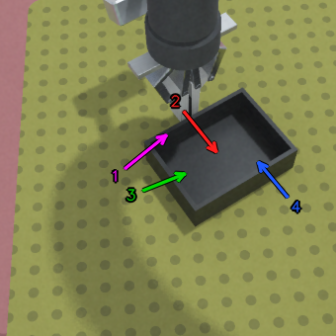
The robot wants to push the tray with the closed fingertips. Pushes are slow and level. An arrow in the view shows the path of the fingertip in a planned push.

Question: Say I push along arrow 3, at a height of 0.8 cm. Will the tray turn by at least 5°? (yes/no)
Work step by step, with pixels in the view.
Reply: The push goes from (143, 190) to (184, 174).
In the view, it goes mostly right.
The center of mass is at (219, 157).
The push's line passes through the center of mass.
Pushing right, through the center of mass, slides it with almost no turn.
Answer: no
